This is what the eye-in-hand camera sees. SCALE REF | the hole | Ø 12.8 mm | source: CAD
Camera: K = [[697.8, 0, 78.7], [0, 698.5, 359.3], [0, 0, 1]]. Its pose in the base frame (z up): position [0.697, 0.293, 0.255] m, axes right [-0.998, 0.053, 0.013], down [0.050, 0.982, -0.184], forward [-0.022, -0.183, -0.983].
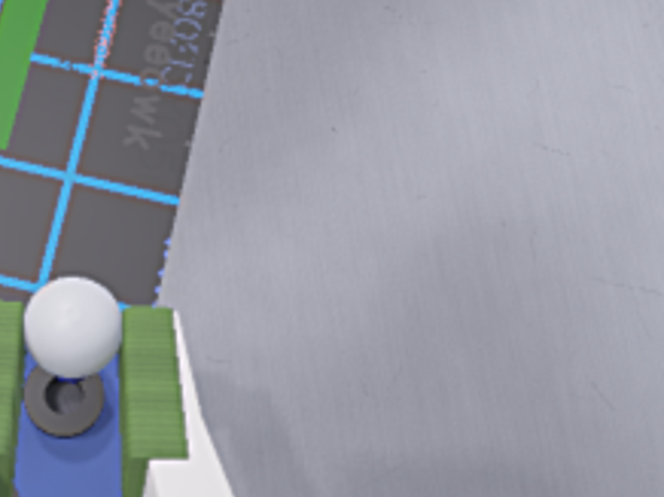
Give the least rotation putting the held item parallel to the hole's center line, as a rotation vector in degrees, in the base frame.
[-3, 1, 0]
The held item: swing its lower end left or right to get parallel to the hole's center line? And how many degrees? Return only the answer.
0 deg
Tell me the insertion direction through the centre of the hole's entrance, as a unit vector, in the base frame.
[0.00, 0.00, -1.00]
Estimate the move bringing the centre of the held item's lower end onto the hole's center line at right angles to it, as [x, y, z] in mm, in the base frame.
[2.4, -0.3, 0.0]
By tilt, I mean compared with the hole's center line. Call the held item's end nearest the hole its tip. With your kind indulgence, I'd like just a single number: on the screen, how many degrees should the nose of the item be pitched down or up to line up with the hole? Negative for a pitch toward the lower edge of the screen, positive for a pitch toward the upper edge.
+3°
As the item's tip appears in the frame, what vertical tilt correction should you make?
Tip tilted up
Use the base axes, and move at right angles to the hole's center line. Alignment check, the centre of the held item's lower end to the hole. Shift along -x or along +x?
+x
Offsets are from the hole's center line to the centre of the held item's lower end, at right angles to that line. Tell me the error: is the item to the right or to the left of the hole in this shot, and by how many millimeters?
To the right, 2.4 millimeters
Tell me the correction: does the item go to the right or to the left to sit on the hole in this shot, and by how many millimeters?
To the left, 2.4 millimeters
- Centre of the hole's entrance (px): (63, 394)
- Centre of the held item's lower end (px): (71, 358)
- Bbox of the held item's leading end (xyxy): [46, 334, 96, 382]
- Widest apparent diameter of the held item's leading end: 50 px
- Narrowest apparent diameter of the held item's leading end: 48 px
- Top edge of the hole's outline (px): (63, 375)
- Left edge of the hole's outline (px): (44, 394)
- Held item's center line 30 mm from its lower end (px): (73, 320)
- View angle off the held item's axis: 14 deg
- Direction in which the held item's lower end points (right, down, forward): [-0.02, 0.24, 0.97]
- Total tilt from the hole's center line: 3 deg
